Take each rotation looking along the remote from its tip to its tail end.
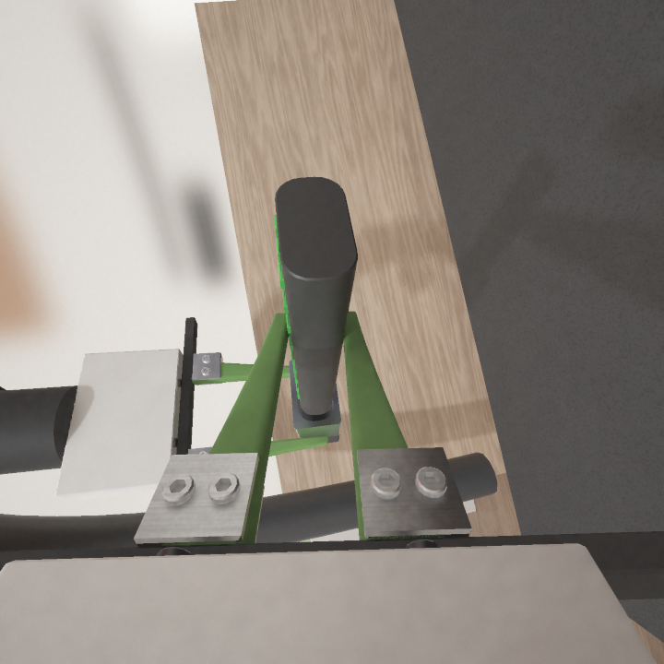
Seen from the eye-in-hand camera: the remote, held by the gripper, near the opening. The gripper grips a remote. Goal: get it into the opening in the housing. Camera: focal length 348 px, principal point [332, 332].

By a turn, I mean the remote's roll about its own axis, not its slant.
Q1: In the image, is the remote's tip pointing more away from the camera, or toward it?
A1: Away
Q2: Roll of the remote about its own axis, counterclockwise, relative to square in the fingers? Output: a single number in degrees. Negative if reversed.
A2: -6
